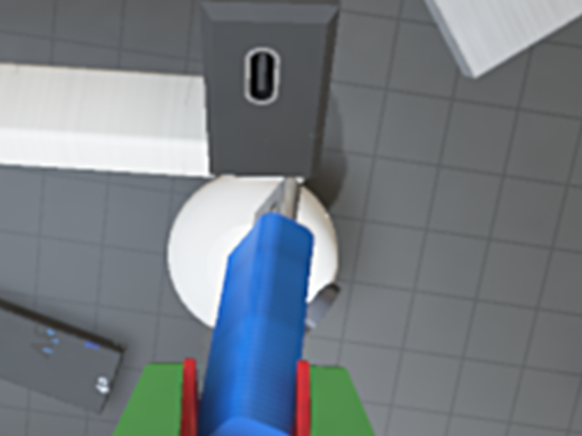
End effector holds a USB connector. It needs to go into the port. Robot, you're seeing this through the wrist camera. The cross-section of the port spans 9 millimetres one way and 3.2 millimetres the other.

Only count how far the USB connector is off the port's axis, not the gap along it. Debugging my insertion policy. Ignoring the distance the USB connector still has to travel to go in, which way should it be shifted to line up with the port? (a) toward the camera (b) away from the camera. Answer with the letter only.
b

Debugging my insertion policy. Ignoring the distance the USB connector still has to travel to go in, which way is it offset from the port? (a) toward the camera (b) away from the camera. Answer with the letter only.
a

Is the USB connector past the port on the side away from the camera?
No

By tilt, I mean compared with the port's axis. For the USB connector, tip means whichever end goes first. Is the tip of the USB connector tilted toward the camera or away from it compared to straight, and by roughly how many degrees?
Away from the camera, 10°

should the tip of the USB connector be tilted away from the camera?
no

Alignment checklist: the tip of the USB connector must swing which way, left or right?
left

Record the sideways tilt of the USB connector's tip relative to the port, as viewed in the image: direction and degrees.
Right, 6°

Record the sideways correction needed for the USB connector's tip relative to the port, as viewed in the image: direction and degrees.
Left, 6°

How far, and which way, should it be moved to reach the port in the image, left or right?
2 mm left

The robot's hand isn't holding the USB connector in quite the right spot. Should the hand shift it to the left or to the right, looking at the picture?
It should shift it to the left.

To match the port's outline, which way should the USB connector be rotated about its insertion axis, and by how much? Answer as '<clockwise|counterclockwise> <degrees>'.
counterclockwise 28
